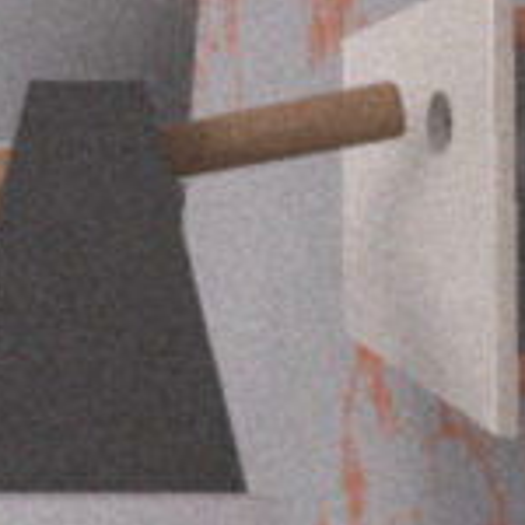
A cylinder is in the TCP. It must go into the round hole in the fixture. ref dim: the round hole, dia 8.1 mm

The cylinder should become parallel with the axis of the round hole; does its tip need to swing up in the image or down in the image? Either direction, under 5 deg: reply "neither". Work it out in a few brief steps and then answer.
Tip at x=401, y=107
20 mm back along its center line: x=241, y=139
If it were straight, that would be at x=240, y=107
The difference has a component of 31.5 px down in the image
At about 7.88 px/mm, that's 31.5 / 7.88 = 4.0 mm
Its tail end leans asin(4.0 / 20) = 12° that way, so its tip points up in the image
So: Down
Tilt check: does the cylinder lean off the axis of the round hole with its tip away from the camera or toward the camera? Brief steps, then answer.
If it were straight, the cylinder would be seen about 71° from end-on
It's seen about 85° from end-on
Its tail end leans 85 - 71 = 14° away from the camera, so its tip points toward the camera
So: Toward
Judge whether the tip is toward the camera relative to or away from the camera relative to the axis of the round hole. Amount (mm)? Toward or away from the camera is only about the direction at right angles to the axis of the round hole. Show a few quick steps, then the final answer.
Tip at x=401, y=107, round hole at x=439, y=123
Gap along the axis ≈ 4.6 mm
Pushed straight in, it lands at x=438, y=107
Its miss has a component of 0.7 px away from the camera
Scale that way ≈ 3.18 px/mm
Offset = 0.7 / 3.18 = 0.2 mm
So: 0.2 mm away
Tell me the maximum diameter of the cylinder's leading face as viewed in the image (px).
46
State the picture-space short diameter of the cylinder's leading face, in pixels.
4
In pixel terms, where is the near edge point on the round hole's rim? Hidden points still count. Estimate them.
x=452, y=123
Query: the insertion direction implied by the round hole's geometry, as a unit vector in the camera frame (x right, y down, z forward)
[1.00, 0.00, 0.00]
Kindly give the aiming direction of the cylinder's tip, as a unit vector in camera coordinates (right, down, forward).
[0.95, -0.19, -0.25]
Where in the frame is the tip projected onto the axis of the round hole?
x=402, y=123
